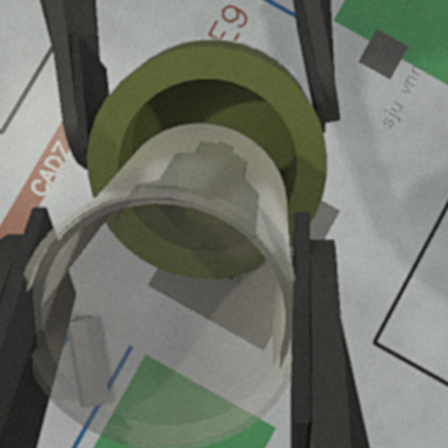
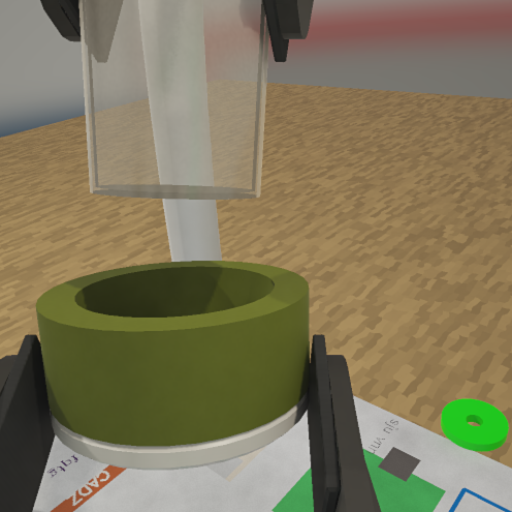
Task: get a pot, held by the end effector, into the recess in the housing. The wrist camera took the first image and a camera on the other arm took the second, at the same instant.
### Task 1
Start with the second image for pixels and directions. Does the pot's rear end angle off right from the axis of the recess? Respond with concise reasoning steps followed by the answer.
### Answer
Leading end at x=177, y=193
30 mm back along its center line: x=177, y=25
If it were straight, that would be at x=165, y=23
The difference has a component of 11.3 px right
At about 5.63 px/mm, that's 11.3 / 5.63 = 2.0 mm
Its rear end leans asin(2.0 / 30) = 4° that way, so its leading end points left
So: yes
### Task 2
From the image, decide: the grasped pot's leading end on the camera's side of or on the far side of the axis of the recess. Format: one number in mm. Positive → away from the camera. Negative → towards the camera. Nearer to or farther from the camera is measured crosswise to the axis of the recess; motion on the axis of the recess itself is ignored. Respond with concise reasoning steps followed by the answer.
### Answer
The second image: leading end at x=177, y=193, recess at x=177, y=287
The first image: leading end at x=202, y=205, recess at x=208, y=167
Let g be the gap along the axis, d the offset away from the second image's camera, and s the offset to the right in the second image
s ≈ 1.2 mm
In the second image it looks 18.0 mm out along the axis: 0.97 g + 0.24 d = 18.0
In the first image it looks 7.4 mm out along the axis: 0.26 g + 0.81 d + 0.53 s = 7.4
Solving: g = 17.9 mm, d = 2.6 mm
So: +2.6
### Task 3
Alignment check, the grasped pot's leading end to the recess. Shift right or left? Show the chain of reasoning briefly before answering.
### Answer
Leading end at x=177, y=193, recess at x=177, y=287
Gap along the axis ≈ 17.9 mm
Pushed straight in, it lands at x=183, y=283
Its miss has a component of 6.2 px right
Scale that way ≈ 5.12 px/mm
Offset = 6.2 / 5.12 = 1.2 mm
So: left
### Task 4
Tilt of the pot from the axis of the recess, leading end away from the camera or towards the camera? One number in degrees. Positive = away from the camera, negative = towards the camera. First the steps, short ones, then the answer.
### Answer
If it were straight, the pot would be seen about 86° from end-on
It's seen about 87° from end-on
Its rear end leans 87 - 86 = 1° away from the camera, so its leading end points towards the camera
So: -1
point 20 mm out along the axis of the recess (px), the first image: x=202, y=194
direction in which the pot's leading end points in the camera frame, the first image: [0.01, -0.25, 0.97]
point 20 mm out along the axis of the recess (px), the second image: x=169, y=183
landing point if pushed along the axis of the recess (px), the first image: x=207, y=180
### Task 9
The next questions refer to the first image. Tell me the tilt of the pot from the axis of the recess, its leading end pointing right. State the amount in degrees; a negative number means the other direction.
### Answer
+3
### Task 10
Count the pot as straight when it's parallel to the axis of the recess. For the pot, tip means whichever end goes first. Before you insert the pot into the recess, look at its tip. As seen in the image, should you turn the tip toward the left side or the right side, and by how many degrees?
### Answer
The left side, 3 degrees
